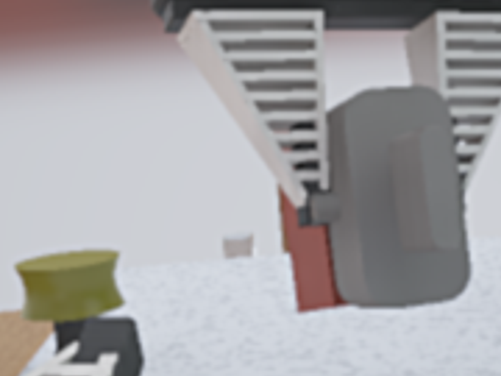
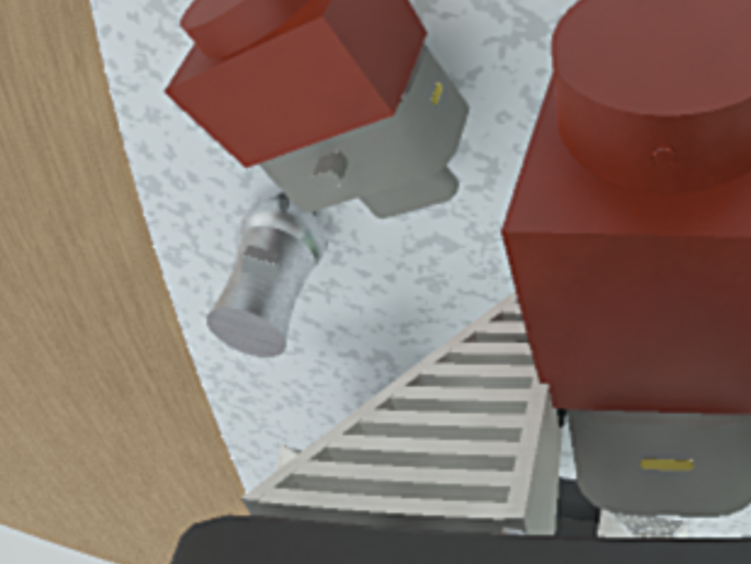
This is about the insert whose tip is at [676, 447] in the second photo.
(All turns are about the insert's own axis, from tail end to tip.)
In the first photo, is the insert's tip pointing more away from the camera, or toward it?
toward
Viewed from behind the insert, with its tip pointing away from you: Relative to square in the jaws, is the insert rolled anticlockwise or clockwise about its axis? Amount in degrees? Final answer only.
clockwise, 2.6 deg
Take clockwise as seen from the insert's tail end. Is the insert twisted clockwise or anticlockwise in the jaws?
clockwise
